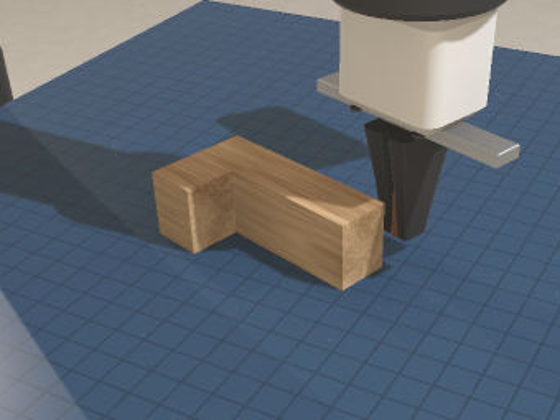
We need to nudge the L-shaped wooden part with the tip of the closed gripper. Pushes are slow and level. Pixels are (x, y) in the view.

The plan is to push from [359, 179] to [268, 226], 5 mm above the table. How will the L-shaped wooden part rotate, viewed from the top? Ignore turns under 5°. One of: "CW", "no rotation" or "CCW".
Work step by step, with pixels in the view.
In the view, it goes mostly left.
The center of mass is at [266, 207]. Projected to the push's height, it's at [267, 227].
The push's line passes through the center of mass.
Pushing left, through the center of mass, slides it with almost no turn.
Answer: no rotation
